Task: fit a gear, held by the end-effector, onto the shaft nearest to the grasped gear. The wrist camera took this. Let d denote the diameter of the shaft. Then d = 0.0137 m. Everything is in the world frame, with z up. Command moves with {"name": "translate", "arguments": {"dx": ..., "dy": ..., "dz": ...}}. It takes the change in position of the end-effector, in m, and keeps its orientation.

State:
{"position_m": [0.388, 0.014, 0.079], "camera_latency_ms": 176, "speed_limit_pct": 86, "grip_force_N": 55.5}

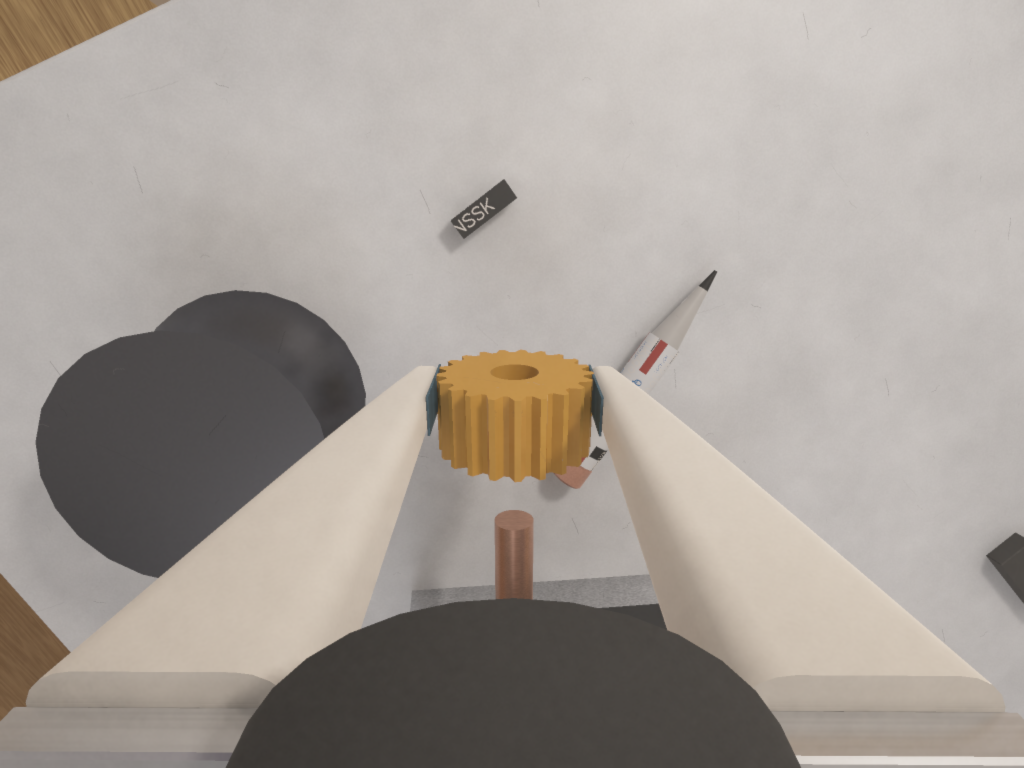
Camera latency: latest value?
176 ms
